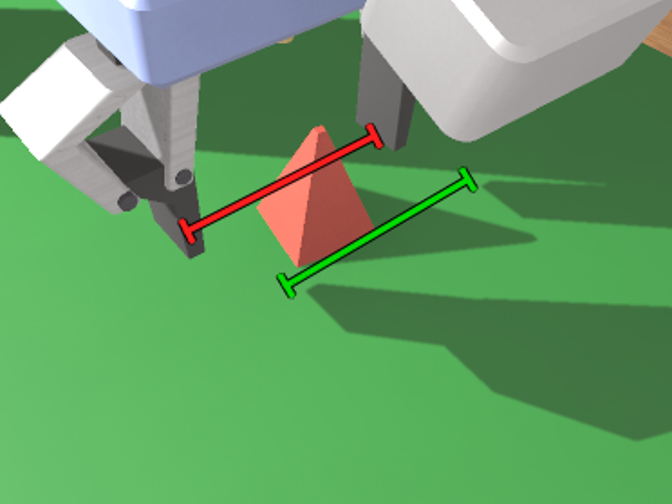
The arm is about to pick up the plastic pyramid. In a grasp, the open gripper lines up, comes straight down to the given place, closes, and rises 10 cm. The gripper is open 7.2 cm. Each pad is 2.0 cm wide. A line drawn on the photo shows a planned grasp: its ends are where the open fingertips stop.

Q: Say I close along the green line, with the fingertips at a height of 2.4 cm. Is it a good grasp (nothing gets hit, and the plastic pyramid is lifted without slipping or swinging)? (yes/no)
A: no
